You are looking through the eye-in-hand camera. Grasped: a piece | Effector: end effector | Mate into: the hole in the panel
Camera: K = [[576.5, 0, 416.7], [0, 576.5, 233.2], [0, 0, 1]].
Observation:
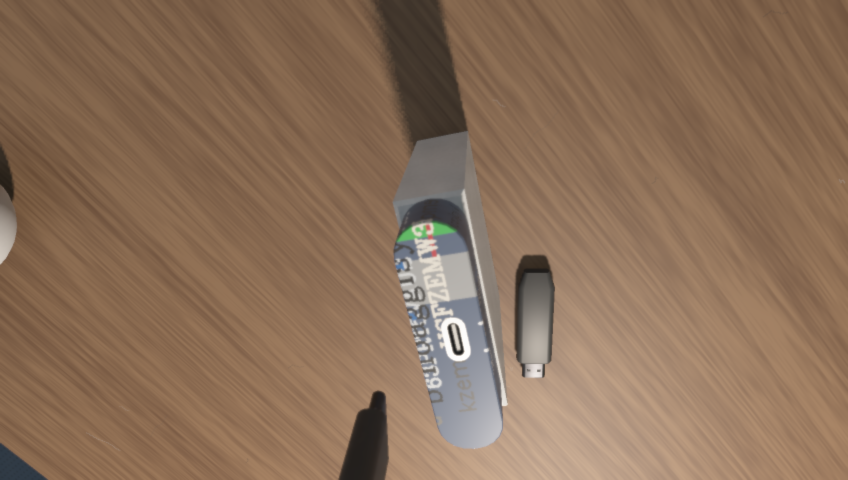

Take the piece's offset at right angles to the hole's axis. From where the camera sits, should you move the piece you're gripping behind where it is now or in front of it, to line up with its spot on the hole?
In front
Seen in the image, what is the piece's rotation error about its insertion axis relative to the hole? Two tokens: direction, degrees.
clockwise 12
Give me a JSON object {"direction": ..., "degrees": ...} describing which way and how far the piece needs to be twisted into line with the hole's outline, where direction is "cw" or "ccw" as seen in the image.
{"direction": "ccw", "degrees": 12}
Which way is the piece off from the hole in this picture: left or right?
left
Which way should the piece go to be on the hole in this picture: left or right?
right
